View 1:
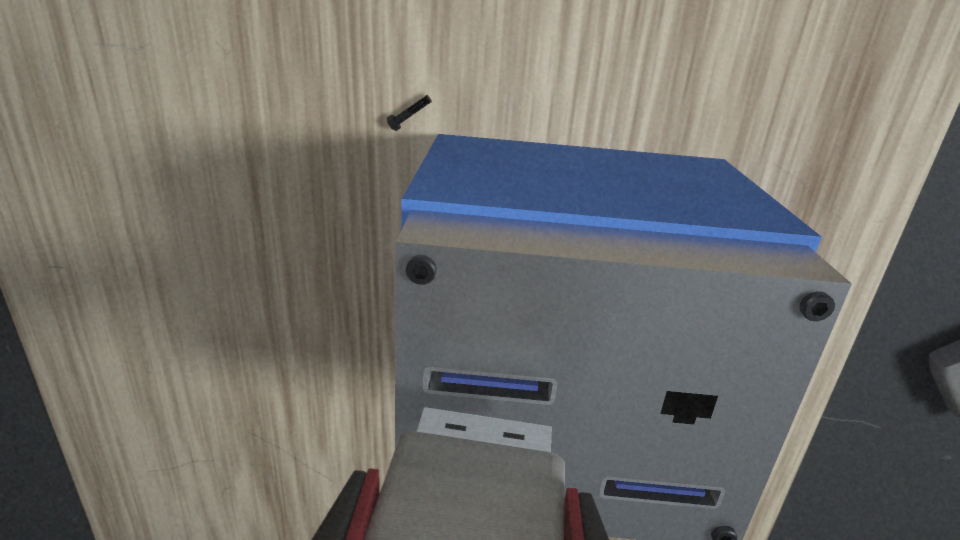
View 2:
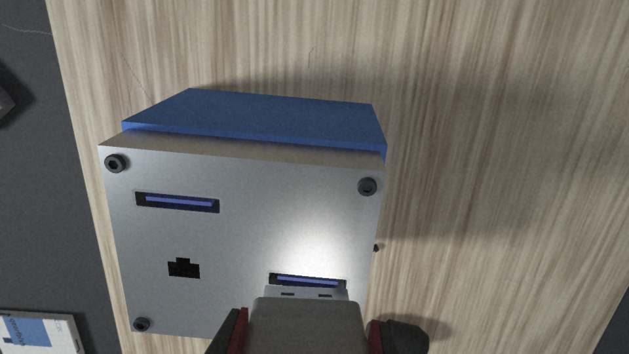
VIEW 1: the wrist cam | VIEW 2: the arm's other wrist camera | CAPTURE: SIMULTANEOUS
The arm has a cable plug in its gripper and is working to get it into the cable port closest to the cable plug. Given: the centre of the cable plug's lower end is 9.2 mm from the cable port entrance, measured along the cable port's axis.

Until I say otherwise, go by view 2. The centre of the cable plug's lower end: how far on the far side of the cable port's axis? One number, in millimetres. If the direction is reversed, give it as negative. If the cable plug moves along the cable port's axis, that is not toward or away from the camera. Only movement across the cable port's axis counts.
-3.2
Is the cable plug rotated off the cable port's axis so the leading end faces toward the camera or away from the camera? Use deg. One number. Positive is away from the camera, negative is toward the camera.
5
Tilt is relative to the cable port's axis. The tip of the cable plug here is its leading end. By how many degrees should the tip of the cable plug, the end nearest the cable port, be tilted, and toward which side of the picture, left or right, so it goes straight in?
4° to the right
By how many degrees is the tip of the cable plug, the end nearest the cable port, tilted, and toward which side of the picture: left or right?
4° to the left
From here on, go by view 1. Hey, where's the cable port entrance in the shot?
(489, 386)
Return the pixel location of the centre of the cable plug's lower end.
(486, 423)
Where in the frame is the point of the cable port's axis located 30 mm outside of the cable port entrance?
(482, 488)
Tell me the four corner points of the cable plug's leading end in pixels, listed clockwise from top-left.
(424, 406), (552, 425), (549, 441), (423, 422)
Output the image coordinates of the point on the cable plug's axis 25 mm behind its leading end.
(468, 525)
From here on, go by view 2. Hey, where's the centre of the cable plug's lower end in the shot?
(305, 292)
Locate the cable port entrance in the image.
(307, 282)
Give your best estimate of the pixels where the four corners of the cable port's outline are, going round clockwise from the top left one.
(268, 272), (347, 279), (345, 291), (268, 284)
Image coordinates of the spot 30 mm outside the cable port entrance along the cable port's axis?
(299, 349)
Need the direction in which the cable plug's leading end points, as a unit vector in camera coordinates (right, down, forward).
[-0.03, -0.34, 0.94]
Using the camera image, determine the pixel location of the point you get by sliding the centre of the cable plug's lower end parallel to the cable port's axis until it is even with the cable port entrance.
(307, 275)
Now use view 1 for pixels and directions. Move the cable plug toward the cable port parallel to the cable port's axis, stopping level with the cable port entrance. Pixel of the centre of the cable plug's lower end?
(488, 396)
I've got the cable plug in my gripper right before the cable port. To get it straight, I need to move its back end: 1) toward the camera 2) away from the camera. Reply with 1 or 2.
1
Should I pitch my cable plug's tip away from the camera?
Yes.
